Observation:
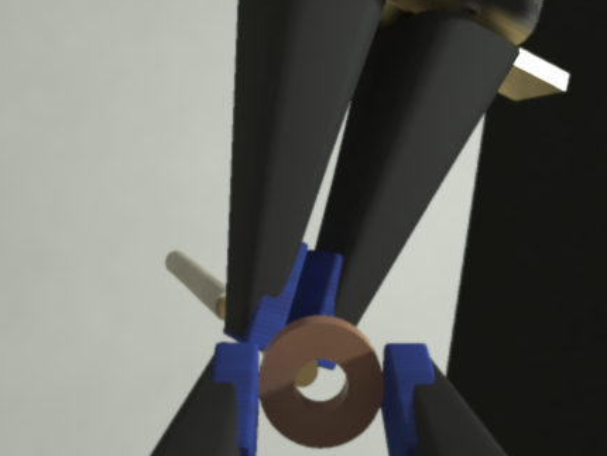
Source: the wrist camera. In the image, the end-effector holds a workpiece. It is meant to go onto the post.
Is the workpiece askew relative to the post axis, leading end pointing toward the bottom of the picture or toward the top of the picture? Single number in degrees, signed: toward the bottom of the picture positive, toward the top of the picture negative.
-1
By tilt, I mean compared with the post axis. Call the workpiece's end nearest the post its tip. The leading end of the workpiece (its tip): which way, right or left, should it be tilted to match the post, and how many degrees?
Left, 21°
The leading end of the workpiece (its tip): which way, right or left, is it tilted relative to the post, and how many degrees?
Right, 21°
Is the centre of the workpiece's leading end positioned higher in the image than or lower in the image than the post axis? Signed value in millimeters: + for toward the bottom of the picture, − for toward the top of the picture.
-1.7
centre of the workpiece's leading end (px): (319, 375)
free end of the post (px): (304, 371)
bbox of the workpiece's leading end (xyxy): [259, 315, 380, 435]
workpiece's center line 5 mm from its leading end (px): (321, 385)
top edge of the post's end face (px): (304, 355)
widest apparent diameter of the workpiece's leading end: 121 px
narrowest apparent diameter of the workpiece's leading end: 119 px
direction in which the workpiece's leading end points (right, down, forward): [0.00, -0.01, 1.00]
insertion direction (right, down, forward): [-0.37, 0.01, 0.93]
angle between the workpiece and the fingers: 20 degrees
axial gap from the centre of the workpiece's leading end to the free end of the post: 7.6 mm
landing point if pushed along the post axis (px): (305, 363)
